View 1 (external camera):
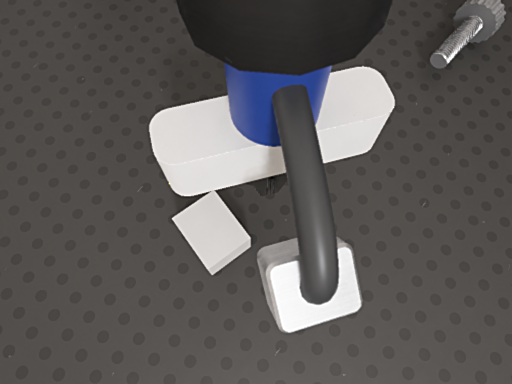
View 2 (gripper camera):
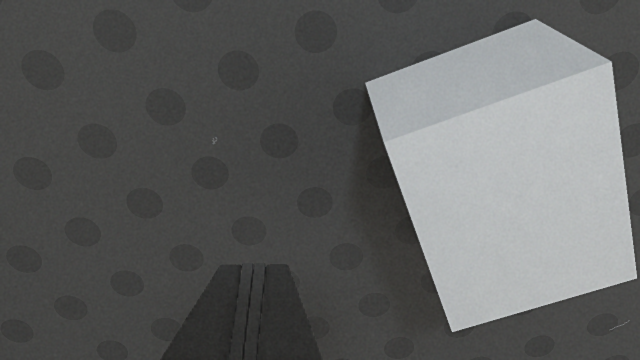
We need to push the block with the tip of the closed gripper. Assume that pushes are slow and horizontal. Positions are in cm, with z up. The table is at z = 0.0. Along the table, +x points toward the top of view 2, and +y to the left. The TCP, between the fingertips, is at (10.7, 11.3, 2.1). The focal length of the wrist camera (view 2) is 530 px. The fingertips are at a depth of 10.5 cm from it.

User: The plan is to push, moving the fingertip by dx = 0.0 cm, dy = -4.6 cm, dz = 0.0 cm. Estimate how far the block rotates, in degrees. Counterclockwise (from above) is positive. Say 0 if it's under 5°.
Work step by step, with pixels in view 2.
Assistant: The push goes from (254, 274) to (481, 272).
In view 2, it goes mostly right.
The center of mass is at (493, 175). Projected to the push's height, it's at (505, 192).
The push's line passes below the center of mass.
Pushing right, below the center of mass, turns it counterclockwise.
Answer: 33

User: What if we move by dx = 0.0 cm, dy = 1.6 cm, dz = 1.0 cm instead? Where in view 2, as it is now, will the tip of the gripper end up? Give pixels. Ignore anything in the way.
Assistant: (161, 311)

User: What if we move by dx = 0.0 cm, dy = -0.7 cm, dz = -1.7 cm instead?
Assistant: (291, 225)

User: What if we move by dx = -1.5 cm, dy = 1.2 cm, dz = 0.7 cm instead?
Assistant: (197, 354)
